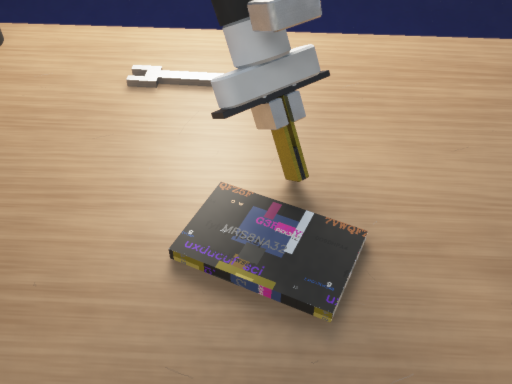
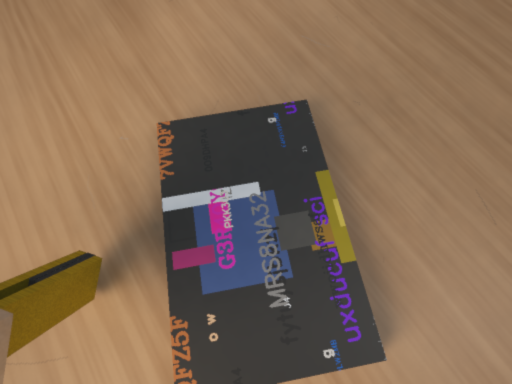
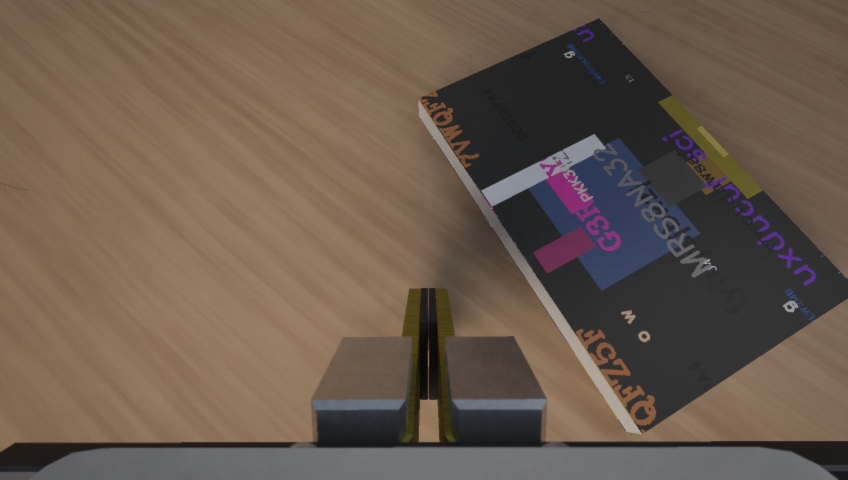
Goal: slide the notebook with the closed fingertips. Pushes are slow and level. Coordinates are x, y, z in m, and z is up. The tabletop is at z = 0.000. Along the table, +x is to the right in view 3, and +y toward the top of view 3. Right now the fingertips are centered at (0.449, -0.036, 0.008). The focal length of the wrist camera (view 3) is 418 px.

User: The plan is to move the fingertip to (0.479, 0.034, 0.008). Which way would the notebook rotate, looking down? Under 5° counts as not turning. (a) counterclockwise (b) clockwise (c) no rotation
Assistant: b

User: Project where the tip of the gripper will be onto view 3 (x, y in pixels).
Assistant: (500, 145)

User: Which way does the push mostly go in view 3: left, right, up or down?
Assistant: up

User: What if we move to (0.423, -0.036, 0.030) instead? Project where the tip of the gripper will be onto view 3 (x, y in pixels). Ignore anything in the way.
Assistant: (342, 305)
